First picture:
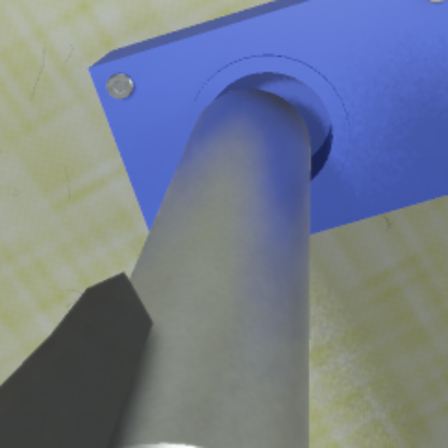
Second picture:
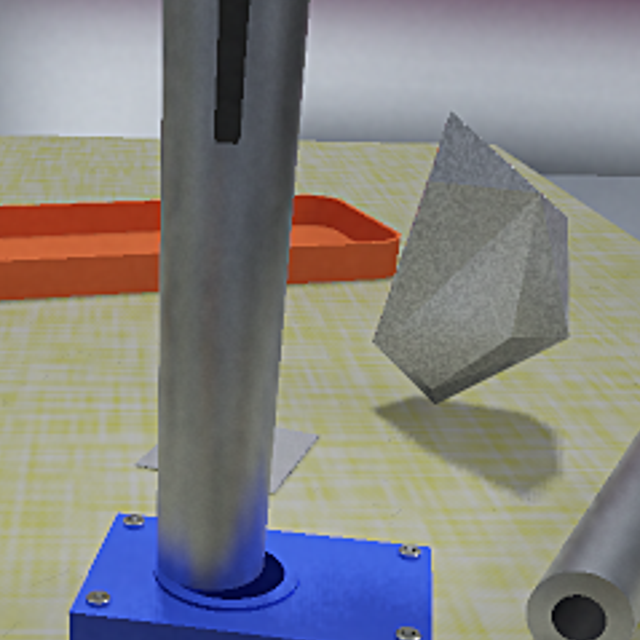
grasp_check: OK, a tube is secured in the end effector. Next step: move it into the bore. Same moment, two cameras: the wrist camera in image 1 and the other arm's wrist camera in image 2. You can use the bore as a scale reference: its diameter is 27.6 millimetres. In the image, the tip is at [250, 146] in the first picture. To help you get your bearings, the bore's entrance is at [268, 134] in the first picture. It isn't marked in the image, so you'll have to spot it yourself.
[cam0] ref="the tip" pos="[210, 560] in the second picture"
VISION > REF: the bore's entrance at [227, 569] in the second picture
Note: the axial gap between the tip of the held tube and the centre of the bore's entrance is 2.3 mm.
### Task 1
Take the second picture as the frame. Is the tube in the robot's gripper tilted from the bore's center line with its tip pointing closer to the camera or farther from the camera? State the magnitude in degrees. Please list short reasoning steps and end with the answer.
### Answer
If it were straight, the tube would be seen about 61° from end-on
It's seen about 58° from end-on
Its tail end leans 61 - 58 = 3° closer to the camera, so its tip points farther from the camera
=> farther, 3°
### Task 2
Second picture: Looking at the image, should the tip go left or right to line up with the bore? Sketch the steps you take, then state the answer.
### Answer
Tip at [210, 560], bore at [227, 569]
Gap along the axis ≈ 2.3 mm
Pushed straight in, it lands at [209, 569]
Its miss has a component of 17.2 px left
Scale that way ≈ 4.21 px/mm
Offset = 17.2 / 4.21 = 4.1 mm
=> right
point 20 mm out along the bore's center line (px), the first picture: [262, 162]
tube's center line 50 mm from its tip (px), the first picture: [229, 248]
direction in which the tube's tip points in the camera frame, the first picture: [-0.01, -0.26, 0.96]
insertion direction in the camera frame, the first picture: [0.00, -0.22, 0.98]
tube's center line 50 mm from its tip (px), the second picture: [219, 355]
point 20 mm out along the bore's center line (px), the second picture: [232, 492]
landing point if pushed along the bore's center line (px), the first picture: [251, 143]
